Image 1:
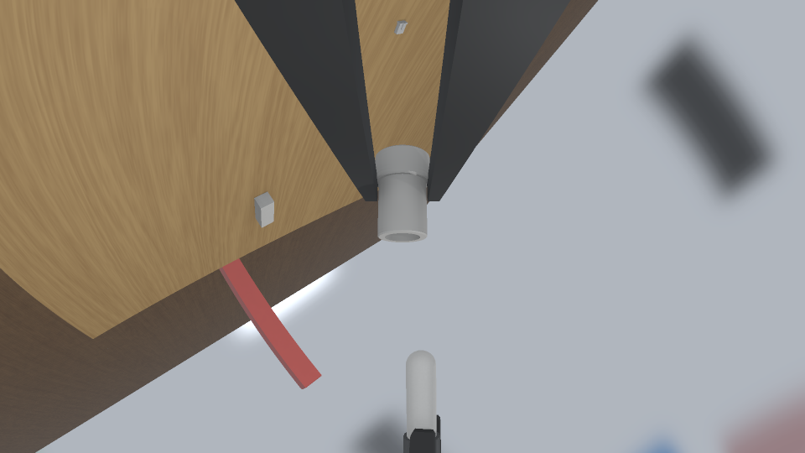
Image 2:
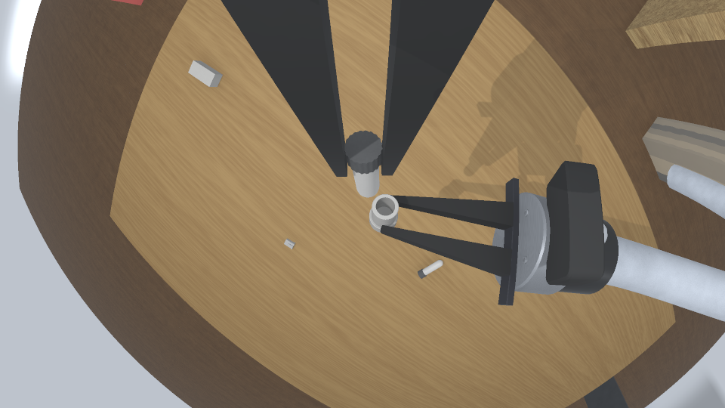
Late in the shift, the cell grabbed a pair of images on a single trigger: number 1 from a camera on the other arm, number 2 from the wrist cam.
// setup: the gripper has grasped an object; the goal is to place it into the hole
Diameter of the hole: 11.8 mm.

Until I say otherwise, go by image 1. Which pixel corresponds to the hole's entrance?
(402, 237)
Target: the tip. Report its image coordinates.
(420, 350)
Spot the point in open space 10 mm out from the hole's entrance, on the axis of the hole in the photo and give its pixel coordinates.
(402, 267)
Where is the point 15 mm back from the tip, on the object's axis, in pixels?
(421, 390)
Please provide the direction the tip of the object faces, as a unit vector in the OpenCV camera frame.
[-0.02, -0.98, 0.22]
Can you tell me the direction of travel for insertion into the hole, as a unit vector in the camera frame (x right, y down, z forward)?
[0.00, -0.97, 0.26]
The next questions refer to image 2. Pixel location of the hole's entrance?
(385, 206)
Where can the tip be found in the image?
(368, 190)
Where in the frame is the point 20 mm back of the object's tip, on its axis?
(366, 172)
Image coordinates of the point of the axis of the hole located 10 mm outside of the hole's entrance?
(386, 200)
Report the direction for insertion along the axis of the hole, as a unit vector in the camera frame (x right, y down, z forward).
[0.02, 0.32, 0.95]
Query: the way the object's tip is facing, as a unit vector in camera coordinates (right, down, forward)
[0.06, 0.31, 0.95]
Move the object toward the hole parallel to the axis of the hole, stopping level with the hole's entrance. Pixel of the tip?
(368, 213)
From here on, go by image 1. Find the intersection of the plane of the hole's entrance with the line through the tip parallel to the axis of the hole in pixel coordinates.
(420, 243)
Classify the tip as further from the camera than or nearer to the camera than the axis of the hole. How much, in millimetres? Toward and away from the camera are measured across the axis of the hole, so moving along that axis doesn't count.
9.7 mm further
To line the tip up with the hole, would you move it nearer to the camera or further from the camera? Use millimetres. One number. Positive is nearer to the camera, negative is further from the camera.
9.7
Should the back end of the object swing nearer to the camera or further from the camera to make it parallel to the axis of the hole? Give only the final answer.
Nearer
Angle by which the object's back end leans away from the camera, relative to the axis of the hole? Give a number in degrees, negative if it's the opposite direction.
2
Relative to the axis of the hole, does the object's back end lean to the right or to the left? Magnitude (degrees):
1 deg right
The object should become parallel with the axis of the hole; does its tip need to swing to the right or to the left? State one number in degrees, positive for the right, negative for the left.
1
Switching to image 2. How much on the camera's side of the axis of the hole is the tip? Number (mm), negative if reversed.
5.5
